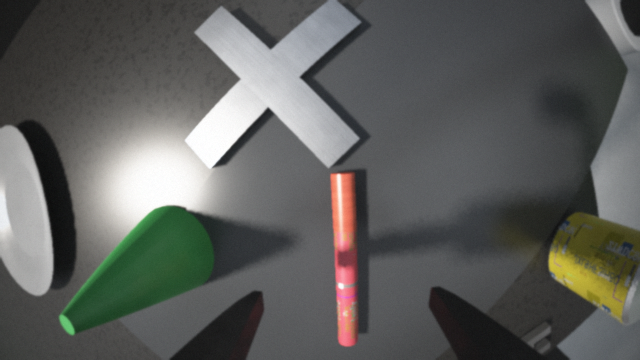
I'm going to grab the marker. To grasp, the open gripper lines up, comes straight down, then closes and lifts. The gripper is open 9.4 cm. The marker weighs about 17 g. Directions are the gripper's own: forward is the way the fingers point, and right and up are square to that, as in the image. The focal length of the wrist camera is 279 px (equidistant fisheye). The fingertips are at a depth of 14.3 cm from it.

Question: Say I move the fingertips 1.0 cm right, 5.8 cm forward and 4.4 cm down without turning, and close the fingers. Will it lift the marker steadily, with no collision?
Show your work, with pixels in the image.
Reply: Open fingertips: (296, 309) and (412, 305)
Their height above the table: 0.6 cm
Way in: clear.
The fingers overlap it by 1.0 cm from their tips.
Width at the pads: 1.7 cm
Once gripped, the pads press on it head-on.
Weight: about 17 g
Center of mass: (346, 267), 3.9 cm horizontally from the middle of where it's gripped
The pads can hold that.
Answer: Yes
